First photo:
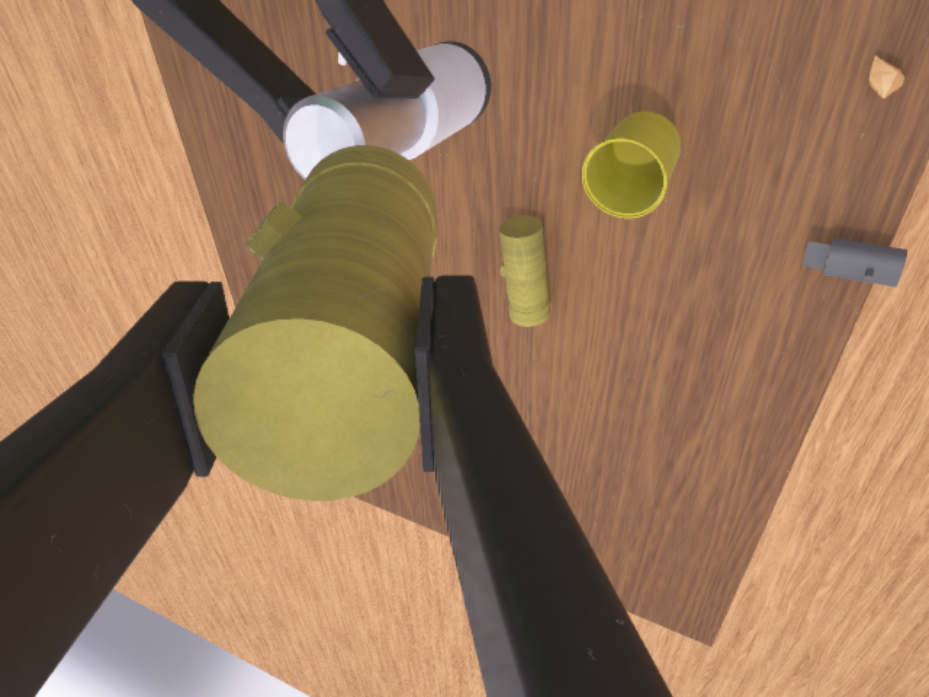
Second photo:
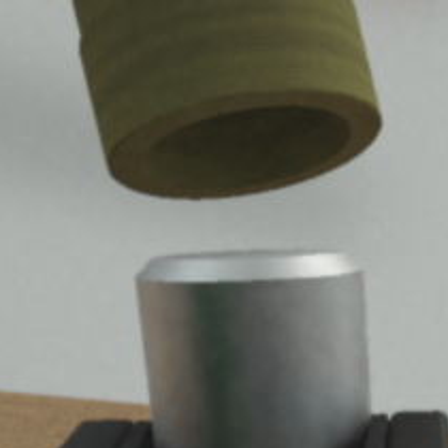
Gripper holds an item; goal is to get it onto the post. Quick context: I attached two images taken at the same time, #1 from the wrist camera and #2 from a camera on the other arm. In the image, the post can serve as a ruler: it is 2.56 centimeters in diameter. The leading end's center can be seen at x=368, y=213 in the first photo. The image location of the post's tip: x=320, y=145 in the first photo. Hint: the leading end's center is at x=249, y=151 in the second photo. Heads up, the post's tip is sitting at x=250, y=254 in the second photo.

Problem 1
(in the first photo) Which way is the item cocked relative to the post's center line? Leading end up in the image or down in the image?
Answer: up
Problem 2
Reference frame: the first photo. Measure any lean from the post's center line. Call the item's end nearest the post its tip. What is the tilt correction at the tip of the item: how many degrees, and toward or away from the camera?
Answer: 16° toward the camera
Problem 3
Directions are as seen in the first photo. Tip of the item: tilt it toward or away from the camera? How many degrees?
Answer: Toward, 16°
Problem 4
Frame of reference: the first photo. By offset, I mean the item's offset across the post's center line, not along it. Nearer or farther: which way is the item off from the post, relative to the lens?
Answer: Nearer
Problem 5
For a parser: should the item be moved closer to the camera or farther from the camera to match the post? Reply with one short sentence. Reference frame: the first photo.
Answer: It should be moved farther from the camera.
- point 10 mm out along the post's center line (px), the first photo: x=301, y=154
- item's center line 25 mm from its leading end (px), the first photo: x=357, y=251
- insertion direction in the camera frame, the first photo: [0.33, -0.46, 0.83]
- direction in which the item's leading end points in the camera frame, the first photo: [-0.01, -0.52, 0.86]
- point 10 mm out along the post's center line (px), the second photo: x=241, y=162
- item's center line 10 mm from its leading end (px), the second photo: x=231, y=77
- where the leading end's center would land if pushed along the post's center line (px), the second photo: x=257, y=245
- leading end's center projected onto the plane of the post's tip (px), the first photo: x=388, y=200
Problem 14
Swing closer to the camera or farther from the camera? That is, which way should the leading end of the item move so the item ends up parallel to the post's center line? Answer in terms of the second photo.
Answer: farther
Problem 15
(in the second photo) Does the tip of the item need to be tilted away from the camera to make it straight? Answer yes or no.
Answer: yes
